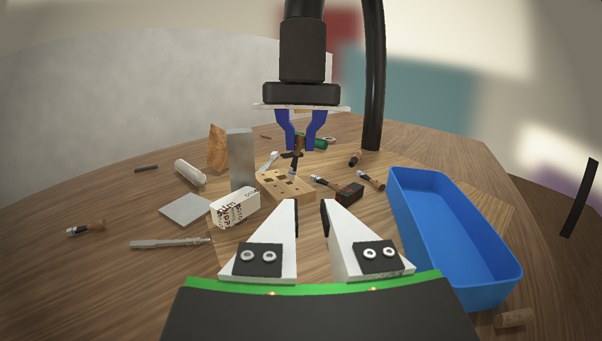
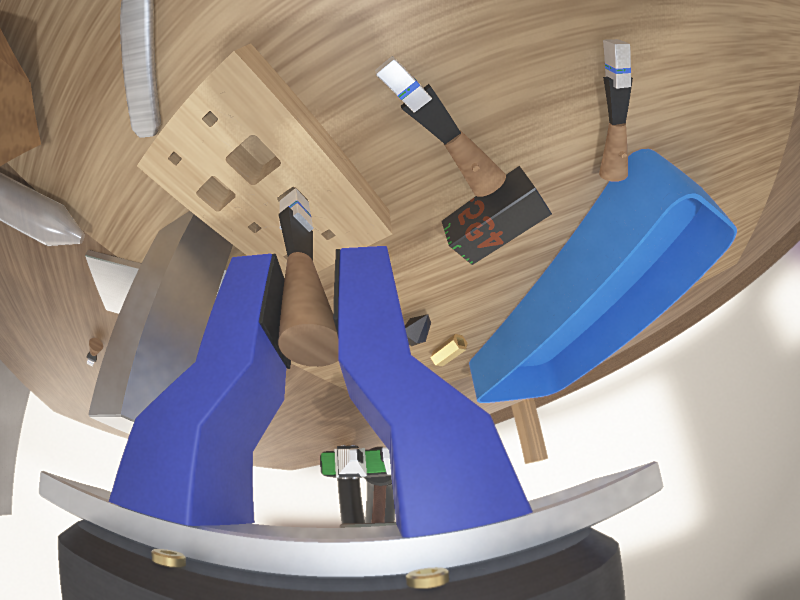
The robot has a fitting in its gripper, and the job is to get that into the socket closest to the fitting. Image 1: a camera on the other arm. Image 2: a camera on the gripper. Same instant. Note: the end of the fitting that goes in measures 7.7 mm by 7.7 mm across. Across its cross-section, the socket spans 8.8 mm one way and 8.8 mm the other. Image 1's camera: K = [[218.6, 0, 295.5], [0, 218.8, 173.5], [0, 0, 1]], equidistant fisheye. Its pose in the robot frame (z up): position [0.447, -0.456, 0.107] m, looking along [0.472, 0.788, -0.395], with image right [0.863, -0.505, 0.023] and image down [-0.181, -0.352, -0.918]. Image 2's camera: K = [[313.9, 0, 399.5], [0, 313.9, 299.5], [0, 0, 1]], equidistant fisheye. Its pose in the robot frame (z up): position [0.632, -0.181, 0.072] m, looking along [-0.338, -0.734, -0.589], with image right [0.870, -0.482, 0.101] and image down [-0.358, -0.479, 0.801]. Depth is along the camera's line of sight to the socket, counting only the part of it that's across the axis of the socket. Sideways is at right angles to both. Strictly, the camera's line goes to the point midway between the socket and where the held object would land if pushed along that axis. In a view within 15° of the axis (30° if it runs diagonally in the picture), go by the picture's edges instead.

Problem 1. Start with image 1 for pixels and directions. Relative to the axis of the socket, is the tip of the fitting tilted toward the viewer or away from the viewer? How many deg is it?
7° toward

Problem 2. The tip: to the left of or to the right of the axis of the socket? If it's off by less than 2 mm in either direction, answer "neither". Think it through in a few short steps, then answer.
Tip at (290, 180), socket at (289, 182)
Gap along the axis ≈ 3.2 mm
Pushed straight in, it lands at (290, 182)
Its miss has a component of 0.9 px to the right
Scale that way ≈ 0.74 px/mm
Offset = 0.9 / 0.74 = 1.2 mm
So: neither

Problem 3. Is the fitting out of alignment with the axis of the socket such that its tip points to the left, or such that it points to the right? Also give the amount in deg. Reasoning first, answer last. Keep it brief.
Tip at (290, 180)
50 mm back along its center line: (298, 144)
If it were straight, that would be at (290, 144)
The difference has a component of 8.3 px to the right
At about 0.78 px/mm, that's 8.3 / 0.78 = 10.6 mm
Its tail end leans asin(10.6 / 50) = 12° that way, so its tip points to the left
So: 12° left

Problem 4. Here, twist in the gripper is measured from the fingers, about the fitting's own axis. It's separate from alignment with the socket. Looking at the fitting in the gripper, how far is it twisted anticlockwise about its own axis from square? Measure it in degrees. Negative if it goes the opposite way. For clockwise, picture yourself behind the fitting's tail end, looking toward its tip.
30

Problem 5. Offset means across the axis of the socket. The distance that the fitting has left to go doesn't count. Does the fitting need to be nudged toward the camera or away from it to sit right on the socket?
Toward it

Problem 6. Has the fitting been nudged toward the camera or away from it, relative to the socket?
Away from it
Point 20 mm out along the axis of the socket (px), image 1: (289, 169)
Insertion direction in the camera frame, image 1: [-0.02, 0.92, 0.40]
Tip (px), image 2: (294, 201)
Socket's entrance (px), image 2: (292, 200)
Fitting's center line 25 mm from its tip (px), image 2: (297, 240)
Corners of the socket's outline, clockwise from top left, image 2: (276, 198), (293, 185), (309, 202), (291, 213)
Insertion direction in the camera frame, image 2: [-0.10, -0.80, 0.59]
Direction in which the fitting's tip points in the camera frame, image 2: [-0.31, -0.69, 0.65]
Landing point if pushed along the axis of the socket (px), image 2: (295, 196)
